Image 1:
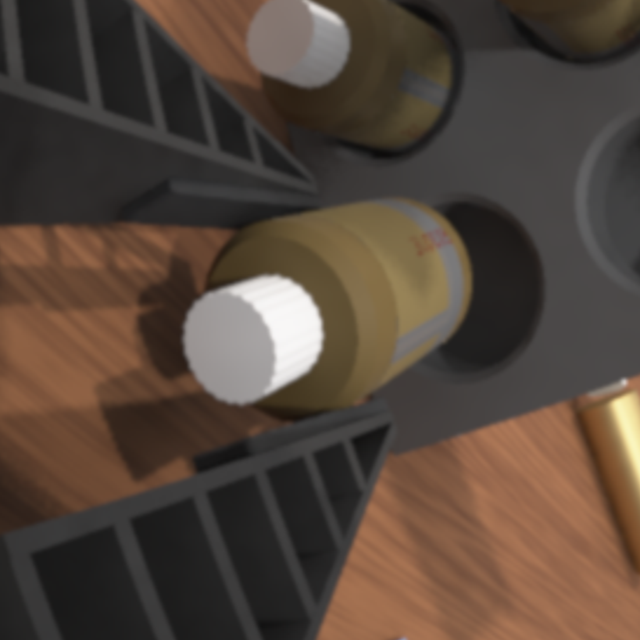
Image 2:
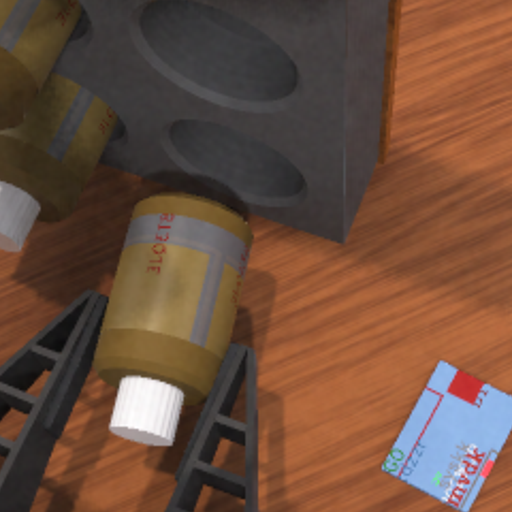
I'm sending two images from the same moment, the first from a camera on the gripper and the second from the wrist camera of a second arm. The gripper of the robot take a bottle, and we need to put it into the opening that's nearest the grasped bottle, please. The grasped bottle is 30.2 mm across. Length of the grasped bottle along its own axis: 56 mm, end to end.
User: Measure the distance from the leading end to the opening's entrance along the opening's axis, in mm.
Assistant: 15.0 mm
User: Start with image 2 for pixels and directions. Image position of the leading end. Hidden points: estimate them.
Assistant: x=195, y=217
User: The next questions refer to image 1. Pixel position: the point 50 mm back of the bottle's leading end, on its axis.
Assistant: x=254, y=337
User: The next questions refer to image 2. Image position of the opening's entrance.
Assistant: x=233, y=165
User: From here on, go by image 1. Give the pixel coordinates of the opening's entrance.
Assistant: x=453, y=288
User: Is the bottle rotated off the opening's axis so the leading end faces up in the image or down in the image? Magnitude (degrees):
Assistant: up, 9°
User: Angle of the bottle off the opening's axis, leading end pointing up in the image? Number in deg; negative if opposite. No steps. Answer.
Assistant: 9
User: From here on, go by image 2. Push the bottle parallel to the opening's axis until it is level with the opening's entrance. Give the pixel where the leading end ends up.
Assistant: x=218, y=166
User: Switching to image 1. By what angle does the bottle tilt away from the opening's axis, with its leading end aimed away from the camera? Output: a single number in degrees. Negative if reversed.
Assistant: 3
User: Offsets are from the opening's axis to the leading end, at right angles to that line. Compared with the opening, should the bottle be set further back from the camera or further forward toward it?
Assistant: Further forward
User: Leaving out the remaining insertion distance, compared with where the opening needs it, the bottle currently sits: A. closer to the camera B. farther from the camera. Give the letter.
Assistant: B
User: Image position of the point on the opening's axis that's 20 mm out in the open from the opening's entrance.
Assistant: x=409, y=291
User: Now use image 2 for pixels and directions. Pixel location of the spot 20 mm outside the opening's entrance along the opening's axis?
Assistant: x=201, y=234
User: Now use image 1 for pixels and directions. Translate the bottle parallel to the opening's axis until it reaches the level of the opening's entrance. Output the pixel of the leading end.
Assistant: x=433, y=274
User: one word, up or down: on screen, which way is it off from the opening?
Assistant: up
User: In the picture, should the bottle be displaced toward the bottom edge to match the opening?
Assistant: Yes
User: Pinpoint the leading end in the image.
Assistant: x=400, y=275
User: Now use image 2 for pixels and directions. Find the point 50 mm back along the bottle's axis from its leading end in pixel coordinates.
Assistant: x=146, y=411
